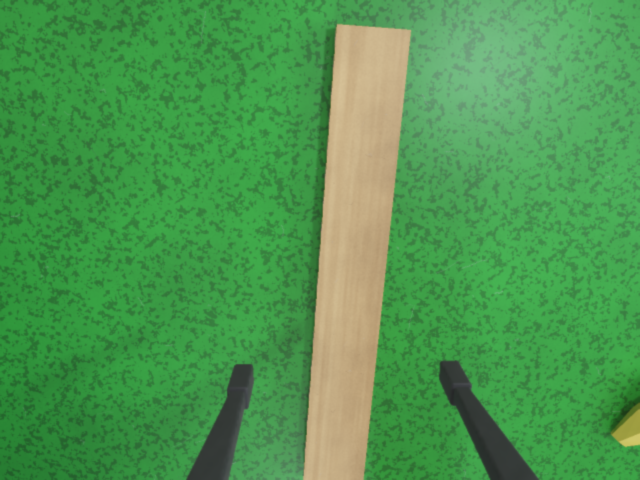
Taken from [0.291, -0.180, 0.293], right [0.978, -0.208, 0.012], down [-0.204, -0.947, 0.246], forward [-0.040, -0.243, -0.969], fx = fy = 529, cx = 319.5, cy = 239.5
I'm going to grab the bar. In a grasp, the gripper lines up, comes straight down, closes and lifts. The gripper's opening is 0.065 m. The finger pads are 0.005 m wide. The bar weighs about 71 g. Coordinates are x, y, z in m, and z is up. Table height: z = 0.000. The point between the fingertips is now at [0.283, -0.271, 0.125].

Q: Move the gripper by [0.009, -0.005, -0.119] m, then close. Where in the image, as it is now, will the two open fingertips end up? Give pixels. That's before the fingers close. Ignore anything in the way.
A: [294, 275] and [408, 273]

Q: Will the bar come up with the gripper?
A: Yes.

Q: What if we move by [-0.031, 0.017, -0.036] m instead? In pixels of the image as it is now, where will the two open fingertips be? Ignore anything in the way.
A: [179, 310] and [337, 307]

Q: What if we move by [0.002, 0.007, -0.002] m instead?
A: [256, 352] and [441, 349]

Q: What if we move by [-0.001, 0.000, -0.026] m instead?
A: [259, 342] and [422, 339]

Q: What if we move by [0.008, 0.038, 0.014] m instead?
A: [245, 281] and [457, 277]

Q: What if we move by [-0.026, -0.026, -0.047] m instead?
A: [221, 385] and [366, 382]

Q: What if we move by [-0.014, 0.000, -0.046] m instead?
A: [233, 328] and [381, 325]

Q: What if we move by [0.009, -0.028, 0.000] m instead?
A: [294, 436] and [473, 433]

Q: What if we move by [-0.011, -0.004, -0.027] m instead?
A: [236, 354] and [398, 351]
